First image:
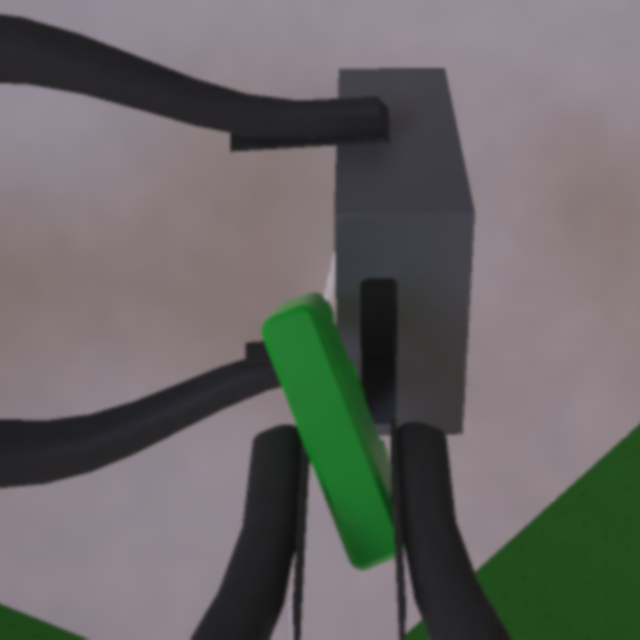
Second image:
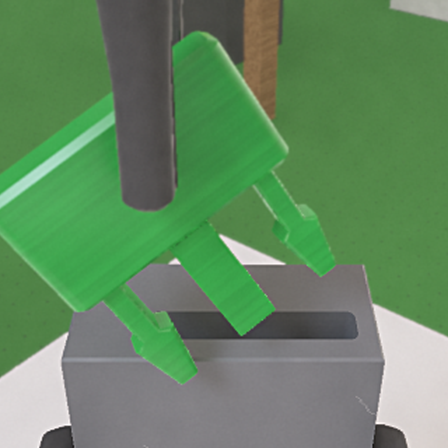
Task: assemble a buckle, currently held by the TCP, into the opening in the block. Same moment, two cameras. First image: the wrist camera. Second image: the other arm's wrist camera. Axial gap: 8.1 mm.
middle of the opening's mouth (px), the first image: x=378, y=354
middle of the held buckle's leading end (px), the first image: x=344, y=382
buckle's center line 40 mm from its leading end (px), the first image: x=333, y=433
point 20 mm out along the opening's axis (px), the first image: x=381, y=429
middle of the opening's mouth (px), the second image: x=253, y=325
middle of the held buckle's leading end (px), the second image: x=253, y=315
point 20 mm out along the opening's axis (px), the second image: x=256, y=231
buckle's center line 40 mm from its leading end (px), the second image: x=104, y=129
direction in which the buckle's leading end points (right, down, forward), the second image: [0.50, 0.71, 0.50]
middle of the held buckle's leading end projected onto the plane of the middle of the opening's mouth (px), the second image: x=253, y=352
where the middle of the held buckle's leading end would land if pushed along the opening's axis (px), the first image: x=345, y=353

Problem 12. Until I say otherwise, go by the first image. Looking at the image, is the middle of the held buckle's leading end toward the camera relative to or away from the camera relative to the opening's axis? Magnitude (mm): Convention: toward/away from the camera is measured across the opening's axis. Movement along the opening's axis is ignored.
toward, 0.3 mm

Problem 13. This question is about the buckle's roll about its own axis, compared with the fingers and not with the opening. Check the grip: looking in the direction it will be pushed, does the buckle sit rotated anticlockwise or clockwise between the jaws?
It sits rotated anticlockwise between the jaws.

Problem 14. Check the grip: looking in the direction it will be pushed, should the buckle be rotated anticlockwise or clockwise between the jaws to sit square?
It should be rotated clockwise between the jaws.

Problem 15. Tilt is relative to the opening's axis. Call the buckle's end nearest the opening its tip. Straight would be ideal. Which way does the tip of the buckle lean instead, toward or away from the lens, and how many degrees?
Away from the lens, 31.3°

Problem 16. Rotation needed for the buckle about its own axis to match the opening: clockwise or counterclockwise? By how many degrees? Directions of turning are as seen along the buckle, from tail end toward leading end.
clockwise, 21.7 deg

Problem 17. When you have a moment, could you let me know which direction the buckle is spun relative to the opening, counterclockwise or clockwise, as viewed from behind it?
Counterclockwise

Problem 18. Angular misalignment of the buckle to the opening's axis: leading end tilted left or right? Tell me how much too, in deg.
right, 1.5 deg

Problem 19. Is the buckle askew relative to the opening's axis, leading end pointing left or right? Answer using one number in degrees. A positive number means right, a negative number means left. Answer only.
1.5
